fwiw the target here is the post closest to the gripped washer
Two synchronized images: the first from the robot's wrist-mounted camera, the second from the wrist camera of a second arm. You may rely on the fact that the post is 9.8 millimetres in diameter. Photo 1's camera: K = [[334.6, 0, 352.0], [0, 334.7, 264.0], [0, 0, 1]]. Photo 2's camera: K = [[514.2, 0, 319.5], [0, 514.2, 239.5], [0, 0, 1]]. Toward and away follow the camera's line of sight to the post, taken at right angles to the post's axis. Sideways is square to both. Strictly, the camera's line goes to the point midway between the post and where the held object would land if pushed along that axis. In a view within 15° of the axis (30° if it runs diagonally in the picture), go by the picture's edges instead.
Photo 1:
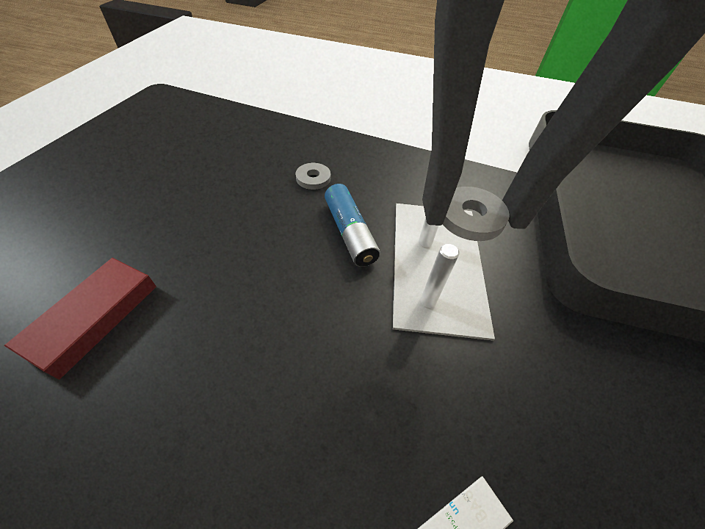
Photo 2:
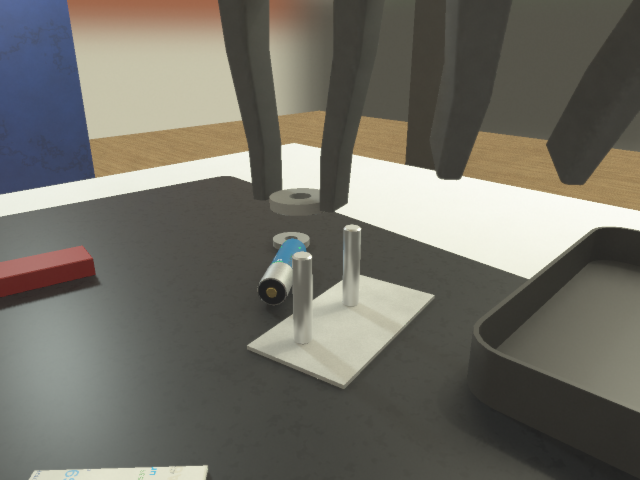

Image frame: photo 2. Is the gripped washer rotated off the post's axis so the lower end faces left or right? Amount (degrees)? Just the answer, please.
Right, 0.9 degrees

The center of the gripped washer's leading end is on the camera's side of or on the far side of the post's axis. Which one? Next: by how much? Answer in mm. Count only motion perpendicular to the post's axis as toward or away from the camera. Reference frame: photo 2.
Camera's side, 3 mm

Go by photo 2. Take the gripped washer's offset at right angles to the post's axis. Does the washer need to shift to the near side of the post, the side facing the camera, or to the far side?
far
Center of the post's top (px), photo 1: (450, 250)
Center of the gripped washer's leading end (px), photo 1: (470, 217)
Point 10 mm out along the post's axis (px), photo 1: (456, 236)
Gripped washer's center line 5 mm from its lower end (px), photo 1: (474, 208)
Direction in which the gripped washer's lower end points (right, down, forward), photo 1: [-0.03, 0.62, 0.79]
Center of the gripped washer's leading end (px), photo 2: (300, 206)
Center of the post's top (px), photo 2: (302, 254)
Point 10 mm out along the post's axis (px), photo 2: (301, 235)
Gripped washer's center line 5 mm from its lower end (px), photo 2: (300, 196)
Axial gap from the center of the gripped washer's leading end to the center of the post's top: 25 mm
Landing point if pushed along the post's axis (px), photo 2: (301, 257)
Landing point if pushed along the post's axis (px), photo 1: (453, 255)
